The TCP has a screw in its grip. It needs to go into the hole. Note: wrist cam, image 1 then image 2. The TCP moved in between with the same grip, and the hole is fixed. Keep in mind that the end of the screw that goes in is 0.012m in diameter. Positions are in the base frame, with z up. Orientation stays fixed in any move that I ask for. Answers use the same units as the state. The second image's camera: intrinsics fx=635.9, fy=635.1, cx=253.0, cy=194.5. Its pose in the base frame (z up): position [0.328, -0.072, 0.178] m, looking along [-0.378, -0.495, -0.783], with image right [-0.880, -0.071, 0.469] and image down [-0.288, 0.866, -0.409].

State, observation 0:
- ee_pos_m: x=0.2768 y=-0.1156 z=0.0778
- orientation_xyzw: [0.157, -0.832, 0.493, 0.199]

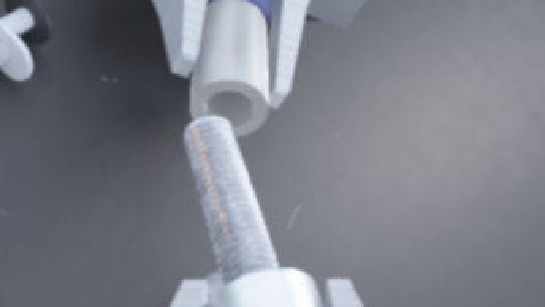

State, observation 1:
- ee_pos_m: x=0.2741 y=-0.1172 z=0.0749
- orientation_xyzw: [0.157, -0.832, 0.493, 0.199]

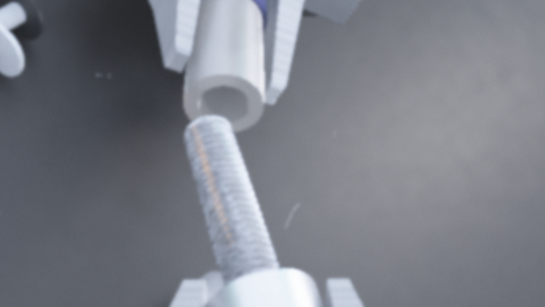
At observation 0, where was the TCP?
x=0.2768 y=-0.1156 z=0.0778
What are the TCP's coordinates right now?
x=0.2741 y=-0.1172 z=0.0749
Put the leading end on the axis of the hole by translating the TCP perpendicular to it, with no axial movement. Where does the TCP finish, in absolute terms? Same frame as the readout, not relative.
x=0.2702 y=-0.1173 z=0.0754
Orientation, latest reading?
[0.157, -0.832, 0.493, 0.199]
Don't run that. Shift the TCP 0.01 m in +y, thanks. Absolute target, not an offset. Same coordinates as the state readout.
x=0.2741 y=-0.1072 z=0.0749
